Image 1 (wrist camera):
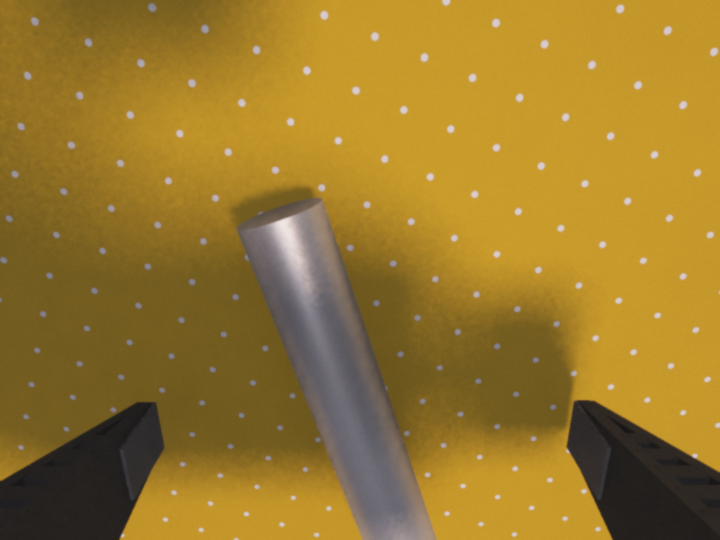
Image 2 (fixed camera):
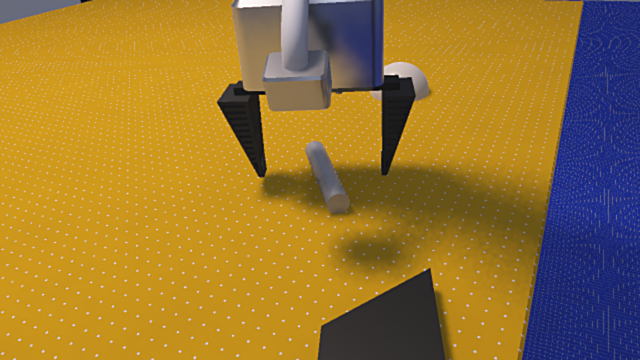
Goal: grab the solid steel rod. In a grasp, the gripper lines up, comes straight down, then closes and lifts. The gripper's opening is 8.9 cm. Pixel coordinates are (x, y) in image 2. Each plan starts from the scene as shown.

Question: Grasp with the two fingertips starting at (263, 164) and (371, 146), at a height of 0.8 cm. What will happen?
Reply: It's held firmly, and lifts cleanly.

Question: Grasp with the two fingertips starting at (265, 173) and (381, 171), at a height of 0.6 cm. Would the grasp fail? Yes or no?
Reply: No

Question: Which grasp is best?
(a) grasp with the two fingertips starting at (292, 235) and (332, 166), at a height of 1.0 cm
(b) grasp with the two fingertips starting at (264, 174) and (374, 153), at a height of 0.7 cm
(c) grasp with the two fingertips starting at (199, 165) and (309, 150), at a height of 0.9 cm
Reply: (b)
